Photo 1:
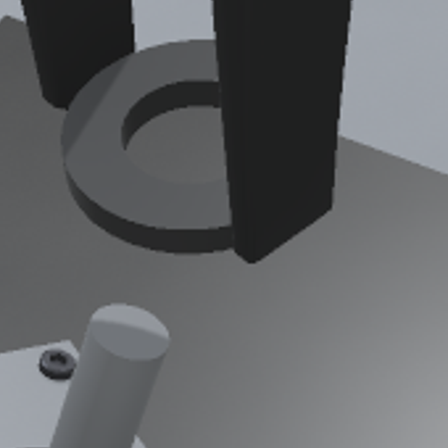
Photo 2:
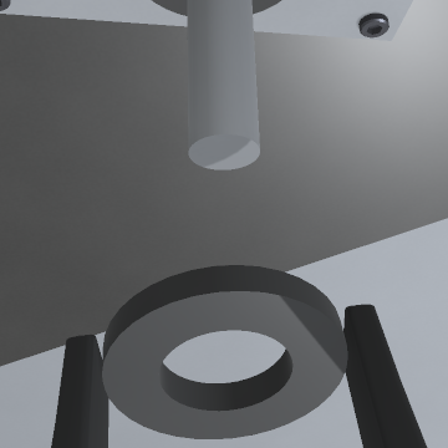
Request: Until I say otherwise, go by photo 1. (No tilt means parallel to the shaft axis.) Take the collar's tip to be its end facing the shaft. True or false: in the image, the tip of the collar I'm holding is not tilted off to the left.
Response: True

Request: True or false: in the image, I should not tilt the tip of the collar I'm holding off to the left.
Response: False

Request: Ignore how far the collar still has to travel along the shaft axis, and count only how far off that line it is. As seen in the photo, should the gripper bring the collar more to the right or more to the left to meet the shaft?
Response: It should bring it more to the left.

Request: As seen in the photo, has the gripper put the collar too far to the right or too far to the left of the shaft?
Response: It has put it too far to the right.

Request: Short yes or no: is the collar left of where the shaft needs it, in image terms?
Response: No

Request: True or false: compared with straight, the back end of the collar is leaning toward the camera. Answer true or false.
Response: true

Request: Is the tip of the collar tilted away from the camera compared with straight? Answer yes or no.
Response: yes

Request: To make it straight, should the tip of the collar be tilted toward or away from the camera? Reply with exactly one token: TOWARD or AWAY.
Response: TOWARD
